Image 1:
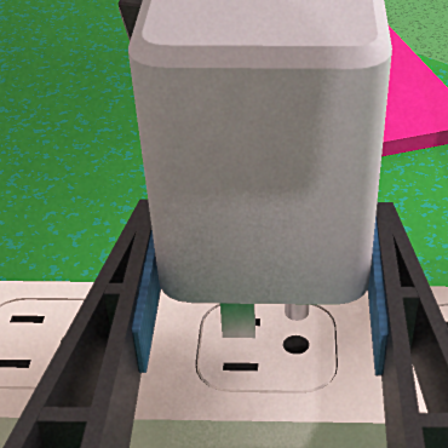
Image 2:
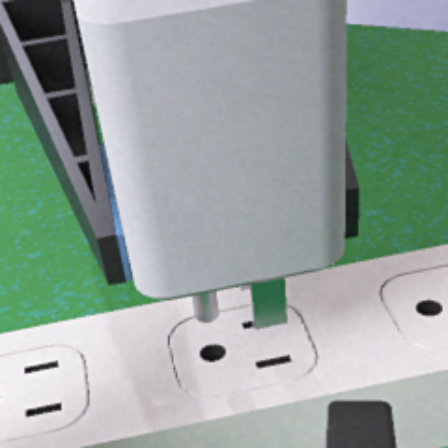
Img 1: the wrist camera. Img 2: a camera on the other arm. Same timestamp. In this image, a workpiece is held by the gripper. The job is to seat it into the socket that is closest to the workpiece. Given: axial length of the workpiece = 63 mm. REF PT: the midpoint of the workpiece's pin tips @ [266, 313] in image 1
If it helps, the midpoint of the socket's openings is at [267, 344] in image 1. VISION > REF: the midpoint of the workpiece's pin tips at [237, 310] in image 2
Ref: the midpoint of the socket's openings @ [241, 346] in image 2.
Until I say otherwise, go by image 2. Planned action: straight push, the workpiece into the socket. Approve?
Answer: Yes. It's lined up and straight, so guide it straight in.
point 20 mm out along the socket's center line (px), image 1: [266, 269]
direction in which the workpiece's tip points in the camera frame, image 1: [0.00, 0.72, 0.70]
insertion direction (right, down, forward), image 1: [0.00, 0.72, 0.69]
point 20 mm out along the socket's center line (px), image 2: [232, 264]
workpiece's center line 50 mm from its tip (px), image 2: [208, 47]
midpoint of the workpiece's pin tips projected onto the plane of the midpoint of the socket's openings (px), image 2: [240, 345]
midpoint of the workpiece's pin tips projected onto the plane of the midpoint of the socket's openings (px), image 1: [267, 345]
